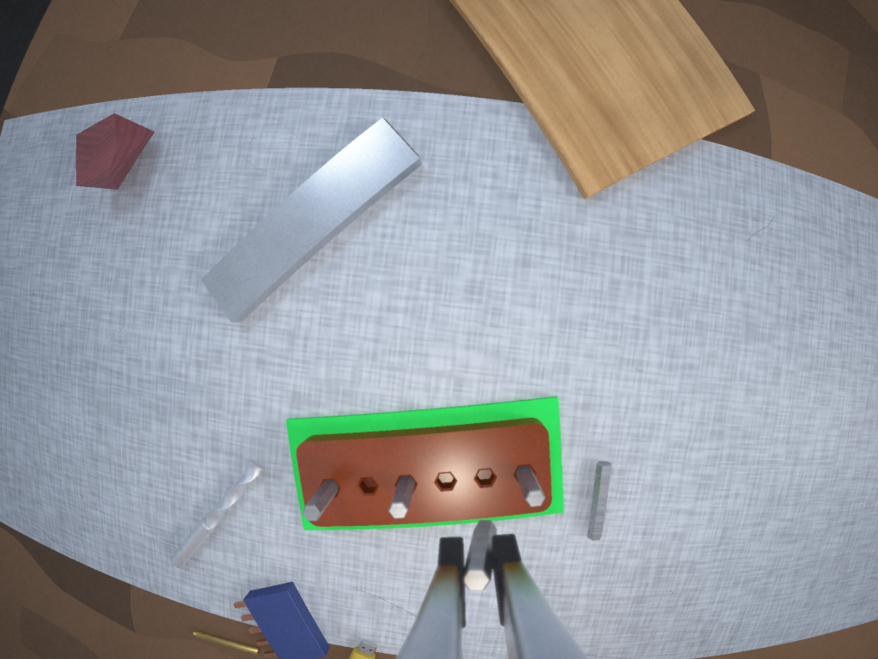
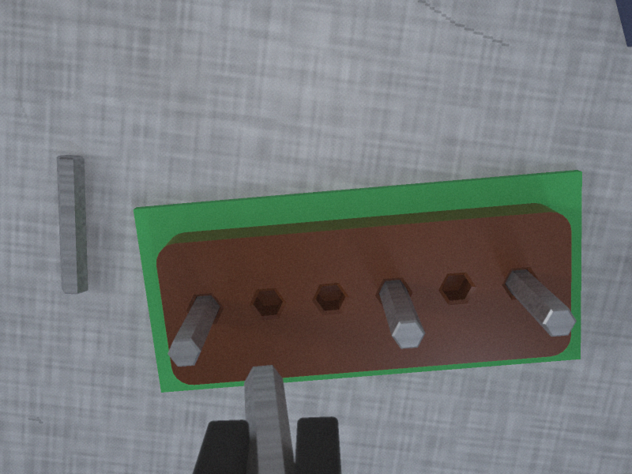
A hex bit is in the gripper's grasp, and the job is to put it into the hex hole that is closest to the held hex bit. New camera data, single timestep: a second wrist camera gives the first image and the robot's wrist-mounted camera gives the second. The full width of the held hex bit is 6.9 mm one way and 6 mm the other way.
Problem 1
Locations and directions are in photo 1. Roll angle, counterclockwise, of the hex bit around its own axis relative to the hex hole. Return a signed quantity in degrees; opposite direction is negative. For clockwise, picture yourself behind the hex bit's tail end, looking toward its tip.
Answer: -3
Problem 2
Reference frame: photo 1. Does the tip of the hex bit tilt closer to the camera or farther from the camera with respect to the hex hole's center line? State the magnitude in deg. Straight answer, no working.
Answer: farther, 5°
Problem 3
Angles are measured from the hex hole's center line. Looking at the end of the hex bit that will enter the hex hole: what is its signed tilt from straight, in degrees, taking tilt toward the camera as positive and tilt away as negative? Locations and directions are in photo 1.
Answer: -5°
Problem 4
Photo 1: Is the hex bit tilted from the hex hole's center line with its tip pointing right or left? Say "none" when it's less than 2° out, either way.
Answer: right
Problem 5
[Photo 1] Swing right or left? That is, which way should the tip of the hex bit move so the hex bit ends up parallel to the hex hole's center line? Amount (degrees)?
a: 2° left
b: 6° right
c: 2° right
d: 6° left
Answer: d
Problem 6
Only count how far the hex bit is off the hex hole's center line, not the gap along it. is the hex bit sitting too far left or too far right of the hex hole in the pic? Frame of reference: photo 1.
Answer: too far left
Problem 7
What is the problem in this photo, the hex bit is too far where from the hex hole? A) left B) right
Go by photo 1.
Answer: A
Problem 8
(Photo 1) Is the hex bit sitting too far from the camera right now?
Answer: Yes
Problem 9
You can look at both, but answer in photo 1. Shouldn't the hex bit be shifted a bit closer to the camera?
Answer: Yes
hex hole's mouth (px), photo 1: (485, 478)
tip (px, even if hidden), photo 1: (485, 528)
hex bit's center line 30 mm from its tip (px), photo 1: (477, 571)
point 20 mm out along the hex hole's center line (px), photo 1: (488, 496)
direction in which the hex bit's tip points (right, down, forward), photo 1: [0.15, 0.05, 0.99]
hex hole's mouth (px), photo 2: (267, 304)
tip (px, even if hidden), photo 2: (263, 379)
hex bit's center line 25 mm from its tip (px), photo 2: (270, 467)
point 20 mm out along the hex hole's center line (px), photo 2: (261, 334)
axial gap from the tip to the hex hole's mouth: 44.3 mm
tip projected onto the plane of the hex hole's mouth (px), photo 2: (277, 299)
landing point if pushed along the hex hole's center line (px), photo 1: (479, 480)
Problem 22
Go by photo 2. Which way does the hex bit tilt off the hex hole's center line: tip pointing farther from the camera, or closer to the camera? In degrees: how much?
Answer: closer, 3°
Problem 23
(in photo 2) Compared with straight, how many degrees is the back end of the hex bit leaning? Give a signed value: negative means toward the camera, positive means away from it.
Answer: +3°
